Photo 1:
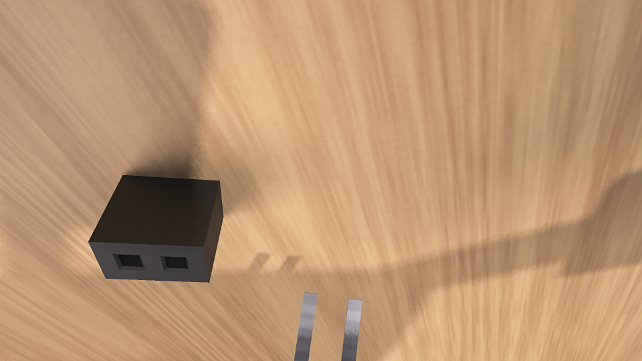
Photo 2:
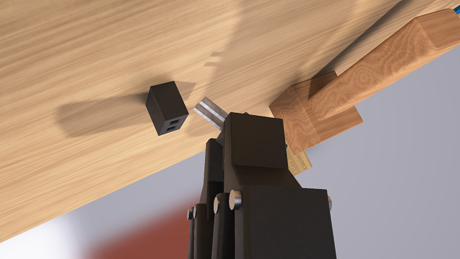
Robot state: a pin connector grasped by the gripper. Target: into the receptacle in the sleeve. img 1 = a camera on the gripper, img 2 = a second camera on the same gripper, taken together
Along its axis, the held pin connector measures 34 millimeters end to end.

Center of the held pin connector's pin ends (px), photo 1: (333, 296)
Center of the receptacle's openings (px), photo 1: (152, 263)
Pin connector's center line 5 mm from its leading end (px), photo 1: (329, 325)
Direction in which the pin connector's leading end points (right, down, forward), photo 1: [0.14, -0.96, 0.23]
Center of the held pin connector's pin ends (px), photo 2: (198, 102)
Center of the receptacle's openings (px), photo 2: (173, 125)
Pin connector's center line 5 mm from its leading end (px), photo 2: (210, 111)
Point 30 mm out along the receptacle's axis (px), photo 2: (199, 186)
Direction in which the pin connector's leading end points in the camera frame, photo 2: [-0.77, -0.60, -0.21]
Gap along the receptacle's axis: 5 mm
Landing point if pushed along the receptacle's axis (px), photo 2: (193, 91)
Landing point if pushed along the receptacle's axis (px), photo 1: (332, 274)
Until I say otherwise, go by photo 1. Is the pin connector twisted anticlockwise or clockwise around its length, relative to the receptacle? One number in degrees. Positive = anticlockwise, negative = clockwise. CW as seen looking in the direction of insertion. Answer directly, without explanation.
5
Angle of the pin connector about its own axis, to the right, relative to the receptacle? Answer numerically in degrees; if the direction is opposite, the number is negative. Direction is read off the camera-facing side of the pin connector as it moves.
-5
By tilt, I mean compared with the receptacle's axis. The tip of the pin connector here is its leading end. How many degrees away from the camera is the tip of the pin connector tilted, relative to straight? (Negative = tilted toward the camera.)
-35°
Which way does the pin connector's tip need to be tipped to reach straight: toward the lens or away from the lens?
Away from the lens, by 35°.
